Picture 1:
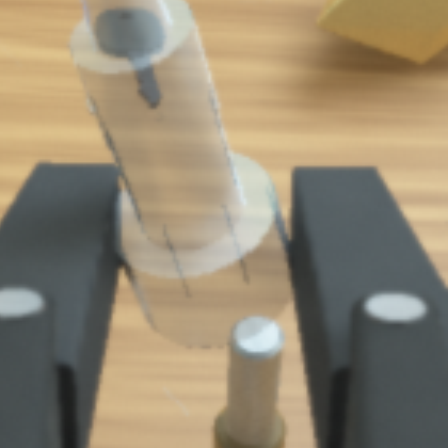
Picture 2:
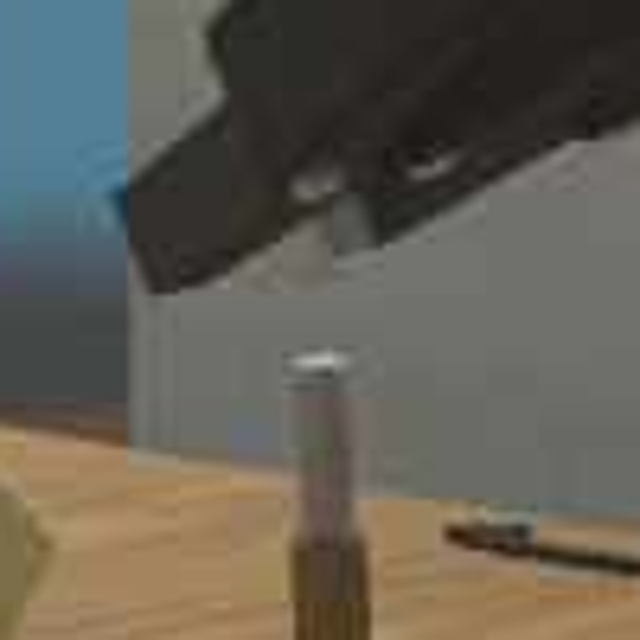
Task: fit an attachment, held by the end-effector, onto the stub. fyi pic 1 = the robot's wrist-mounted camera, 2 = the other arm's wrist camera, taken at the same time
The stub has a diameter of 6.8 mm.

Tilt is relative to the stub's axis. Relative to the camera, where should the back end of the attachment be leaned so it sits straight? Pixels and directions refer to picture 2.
Away from the camera
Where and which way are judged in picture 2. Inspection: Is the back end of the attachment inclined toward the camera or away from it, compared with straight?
The back end is inclined 9° toward the camera.
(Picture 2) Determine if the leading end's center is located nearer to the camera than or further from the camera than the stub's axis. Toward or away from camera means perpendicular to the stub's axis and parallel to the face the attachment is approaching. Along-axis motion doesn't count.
Nearer
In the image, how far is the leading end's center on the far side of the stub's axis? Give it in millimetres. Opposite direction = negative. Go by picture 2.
-5.0
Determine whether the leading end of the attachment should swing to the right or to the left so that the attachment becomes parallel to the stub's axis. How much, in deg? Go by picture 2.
Left, 10 degrees
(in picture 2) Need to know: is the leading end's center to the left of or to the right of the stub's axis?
Left
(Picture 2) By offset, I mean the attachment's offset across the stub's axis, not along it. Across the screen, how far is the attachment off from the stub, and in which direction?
2.2 mm to the left
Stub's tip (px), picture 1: (257, 334)
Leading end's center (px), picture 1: (217, 284)
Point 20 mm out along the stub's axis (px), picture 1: (264, 228)
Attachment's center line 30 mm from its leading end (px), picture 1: (150, 89)
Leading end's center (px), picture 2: (297, 266)
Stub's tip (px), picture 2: (320, 361)
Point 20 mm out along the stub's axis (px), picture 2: (313, 196)
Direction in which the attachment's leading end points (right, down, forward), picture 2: [0.26, 0.87, 0.43]
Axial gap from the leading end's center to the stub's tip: 12.6 mm
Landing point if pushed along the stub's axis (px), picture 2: (302, 371)
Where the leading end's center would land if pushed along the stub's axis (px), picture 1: (215, 348)
